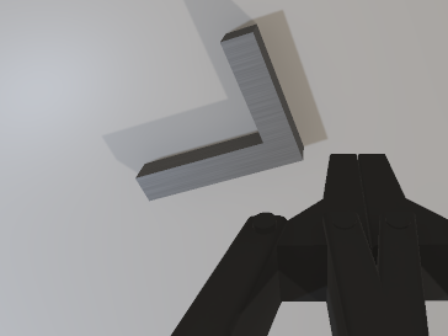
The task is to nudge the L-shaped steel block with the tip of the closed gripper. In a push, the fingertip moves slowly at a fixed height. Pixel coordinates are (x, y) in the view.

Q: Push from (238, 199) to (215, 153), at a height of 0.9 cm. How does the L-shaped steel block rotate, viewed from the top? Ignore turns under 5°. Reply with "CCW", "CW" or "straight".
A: CW
